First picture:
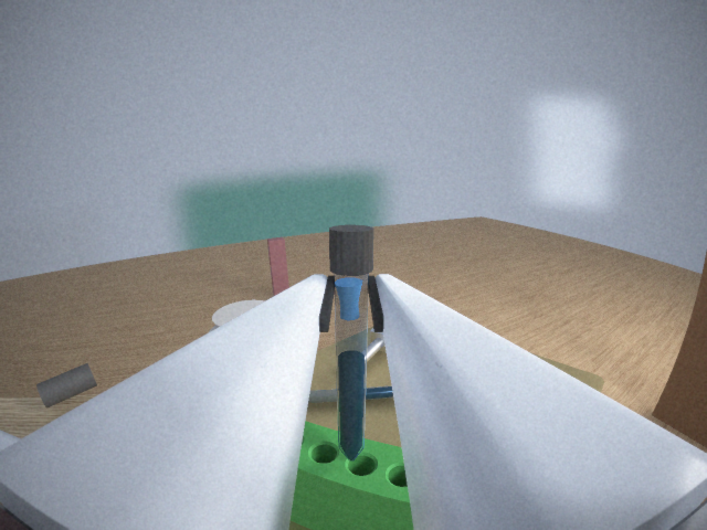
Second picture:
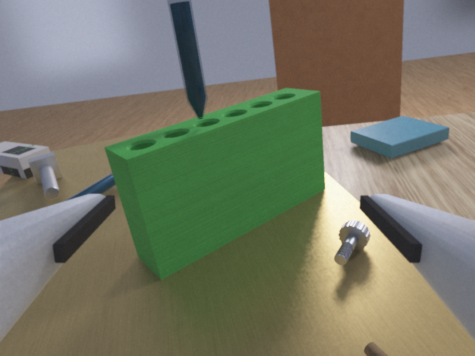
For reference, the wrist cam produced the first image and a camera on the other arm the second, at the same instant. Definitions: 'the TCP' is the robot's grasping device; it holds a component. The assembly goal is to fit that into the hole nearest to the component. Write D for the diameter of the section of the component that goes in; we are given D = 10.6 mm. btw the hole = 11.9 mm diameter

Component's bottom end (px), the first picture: [351, 459]
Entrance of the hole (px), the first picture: [361, 463]
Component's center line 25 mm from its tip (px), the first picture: [351, 419]
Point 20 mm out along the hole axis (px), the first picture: [360, 434]
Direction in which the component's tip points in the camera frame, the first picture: [0.00, 0.97, 0.26]
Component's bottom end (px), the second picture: [200, 118]
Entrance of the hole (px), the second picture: [206, 122]
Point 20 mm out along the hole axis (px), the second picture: [199, 84]
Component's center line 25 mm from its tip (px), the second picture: [191, 68]
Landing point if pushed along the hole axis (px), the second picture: [201, 125]
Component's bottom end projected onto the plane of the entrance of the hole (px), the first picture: [351, 464]
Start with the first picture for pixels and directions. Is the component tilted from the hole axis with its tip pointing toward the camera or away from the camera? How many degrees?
Toward, 1.1°
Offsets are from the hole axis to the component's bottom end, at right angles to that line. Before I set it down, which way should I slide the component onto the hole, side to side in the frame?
Right
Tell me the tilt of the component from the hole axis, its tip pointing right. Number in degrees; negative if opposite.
-2.2
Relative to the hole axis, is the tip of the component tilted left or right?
Left
